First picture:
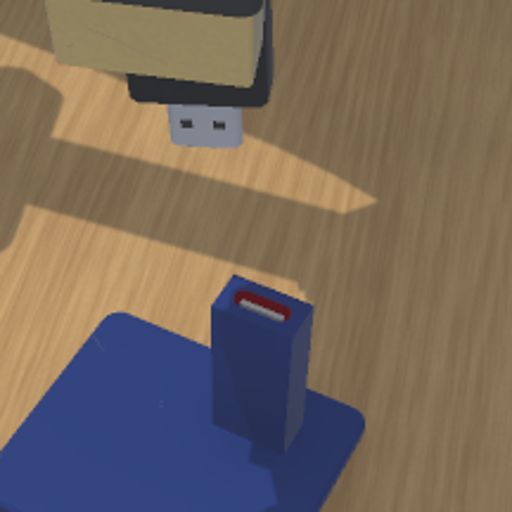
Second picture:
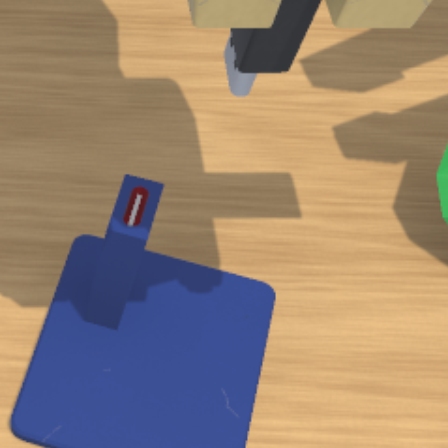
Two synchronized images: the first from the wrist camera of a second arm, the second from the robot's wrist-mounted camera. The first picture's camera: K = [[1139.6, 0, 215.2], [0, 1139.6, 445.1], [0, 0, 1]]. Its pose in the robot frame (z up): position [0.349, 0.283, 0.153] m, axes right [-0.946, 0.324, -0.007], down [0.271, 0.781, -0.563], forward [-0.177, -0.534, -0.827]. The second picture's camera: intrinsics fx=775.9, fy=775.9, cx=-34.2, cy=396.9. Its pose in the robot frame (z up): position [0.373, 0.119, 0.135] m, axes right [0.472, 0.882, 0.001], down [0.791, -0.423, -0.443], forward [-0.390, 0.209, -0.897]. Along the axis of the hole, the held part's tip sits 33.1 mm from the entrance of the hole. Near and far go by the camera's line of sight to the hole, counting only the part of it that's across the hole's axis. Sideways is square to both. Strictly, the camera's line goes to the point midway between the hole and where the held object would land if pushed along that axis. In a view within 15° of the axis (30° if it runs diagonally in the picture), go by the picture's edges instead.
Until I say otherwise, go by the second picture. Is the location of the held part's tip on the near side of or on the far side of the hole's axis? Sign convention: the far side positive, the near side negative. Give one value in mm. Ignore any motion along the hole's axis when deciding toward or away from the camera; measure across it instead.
-4.2
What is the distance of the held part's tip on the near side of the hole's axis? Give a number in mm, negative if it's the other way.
4.2
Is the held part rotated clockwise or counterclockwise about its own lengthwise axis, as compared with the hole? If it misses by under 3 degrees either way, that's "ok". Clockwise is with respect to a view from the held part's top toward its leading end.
counterclockwise
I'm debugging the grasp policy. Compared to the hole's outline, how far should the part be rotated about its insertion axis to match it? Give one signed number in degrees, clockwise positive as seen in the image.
19°
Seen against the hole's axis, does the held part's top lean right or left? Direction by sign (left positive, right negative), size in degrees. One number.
0
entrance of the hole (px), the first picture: (262, 305)
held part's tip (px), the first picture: (207, 141)
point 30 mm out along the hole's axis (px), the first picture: (269, 136)
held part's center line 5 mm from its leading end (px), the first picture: (203, 105)
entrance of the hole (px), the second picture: (136, 206)
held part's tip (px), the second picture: (236, 72)
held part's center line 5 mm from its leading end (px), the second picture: (248, 41)
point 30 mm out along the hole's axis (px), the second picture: (180, 57)
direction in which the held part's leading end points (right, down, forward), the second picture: [0.02, 0.38, 0.92]
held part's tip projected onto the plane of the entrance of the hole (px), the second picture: (173, 237)
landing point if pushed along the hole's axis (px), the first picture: (210, 330)
